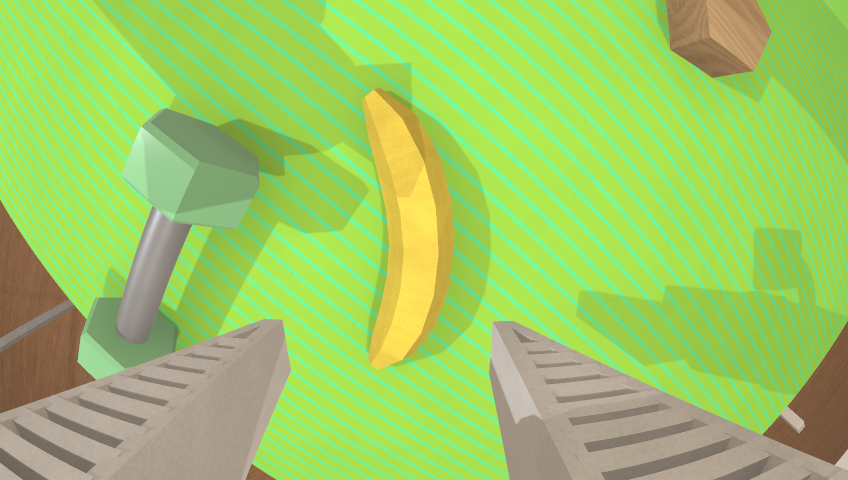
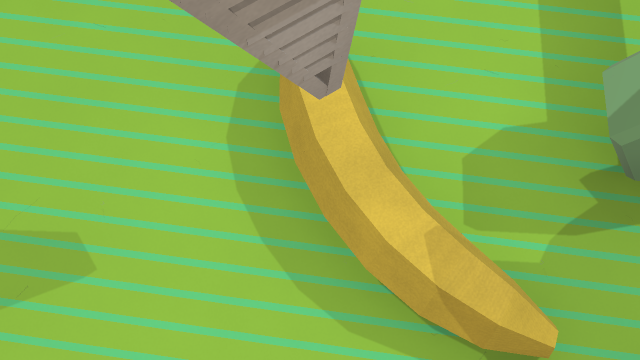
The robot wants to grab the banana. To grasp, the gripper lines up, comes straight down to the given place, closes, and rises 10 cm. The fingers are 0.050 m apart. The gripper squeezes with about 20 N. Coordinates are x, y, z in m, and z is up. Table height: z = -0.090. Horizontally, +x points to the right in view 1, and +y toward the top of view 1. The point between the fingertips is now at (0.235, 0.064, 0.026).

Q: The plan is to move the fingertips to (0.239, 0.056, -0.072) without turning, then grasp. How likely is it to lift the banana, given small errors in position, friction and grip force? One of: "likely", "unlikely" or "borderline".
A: borderline
